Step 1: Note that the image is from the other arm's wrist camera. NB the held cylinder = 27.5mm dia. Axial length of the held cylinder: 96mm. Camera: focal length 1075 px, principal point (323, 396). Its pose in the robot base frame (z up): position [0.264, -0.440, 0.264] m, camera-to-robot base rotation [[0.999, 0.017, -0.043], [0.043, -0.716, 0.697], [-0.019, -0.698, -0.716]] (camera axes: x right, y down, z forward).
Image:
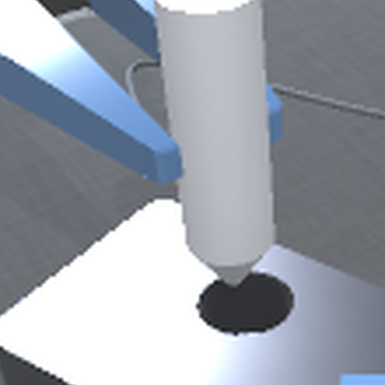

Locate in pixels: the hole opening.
(245, 302)
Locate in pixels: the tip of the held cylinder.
(233, 279)
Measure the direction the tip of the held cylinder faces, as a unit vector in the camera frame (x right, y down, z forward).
[0.01, 0.70, 0.71]
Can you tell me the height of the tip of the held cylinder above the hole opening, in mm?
5
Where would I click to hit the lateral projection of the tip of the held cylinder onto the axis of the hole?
(244, 290)
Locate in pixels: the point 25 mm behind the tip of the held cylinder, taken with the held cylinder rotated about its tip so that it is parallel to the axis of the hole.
(227, 215)
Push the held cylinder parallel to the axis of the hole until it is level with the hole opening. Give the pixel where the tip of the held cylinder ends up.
(234, 292)
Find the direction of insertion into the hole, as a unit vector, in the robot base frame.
[0.00, 0.00, -1.00]
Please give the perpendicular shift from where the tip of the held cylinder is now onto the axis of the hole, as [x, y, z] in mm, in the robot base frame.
[3.9, -5.1, 0.0]
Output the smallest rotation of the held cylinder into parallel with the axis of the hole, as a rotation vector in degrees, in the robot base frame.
[0, 0, 0]
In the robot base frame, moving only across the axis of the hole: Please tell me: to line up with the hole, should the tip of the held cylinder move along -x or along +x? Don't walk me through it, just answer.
+x
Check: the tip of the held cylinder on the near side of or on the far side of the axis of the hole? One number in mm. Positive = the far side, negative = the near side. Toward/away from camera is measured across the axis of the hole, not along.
6
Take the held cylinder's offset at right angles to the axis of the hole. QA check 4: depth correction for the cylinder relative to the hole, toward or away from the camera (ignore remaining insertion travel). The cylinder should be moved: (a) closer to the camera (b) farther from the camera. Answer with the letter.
a
